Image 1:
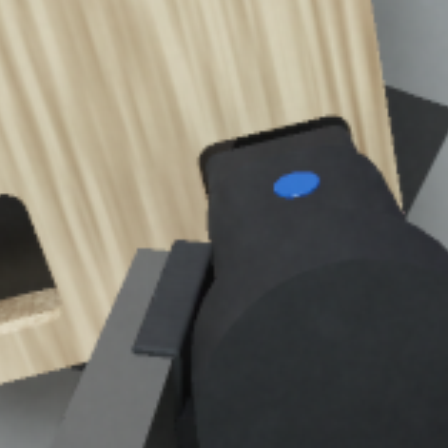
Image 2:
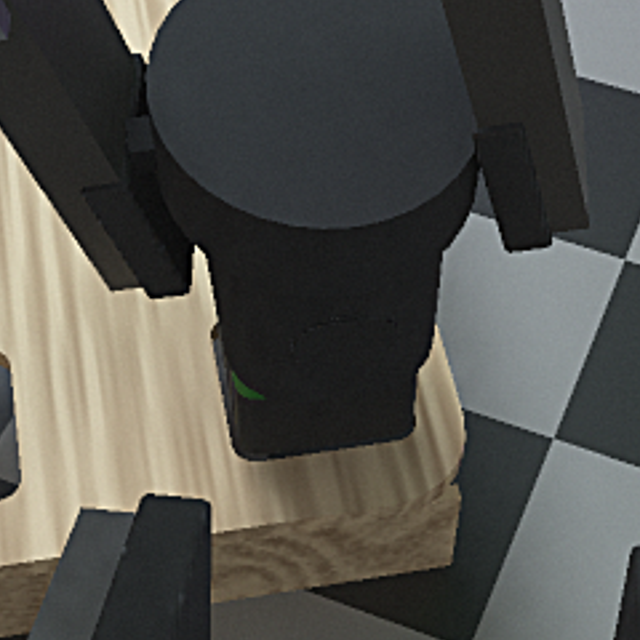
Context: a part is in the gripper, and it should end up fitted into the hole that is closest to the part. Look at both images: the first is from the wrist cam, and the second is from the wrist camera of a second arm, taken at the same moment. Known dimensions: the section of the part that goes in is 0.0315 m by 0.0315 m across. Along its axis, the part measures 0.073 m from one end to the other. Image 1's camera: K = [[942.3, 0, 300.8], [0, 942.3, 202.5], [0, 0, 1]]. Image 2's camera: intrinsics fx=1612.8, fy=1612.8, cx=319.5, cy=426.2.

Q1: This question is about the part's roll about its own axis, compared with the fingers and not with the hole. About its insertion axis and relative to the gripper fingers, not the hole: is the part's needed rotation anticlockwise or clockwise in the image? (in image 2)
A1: clockwise
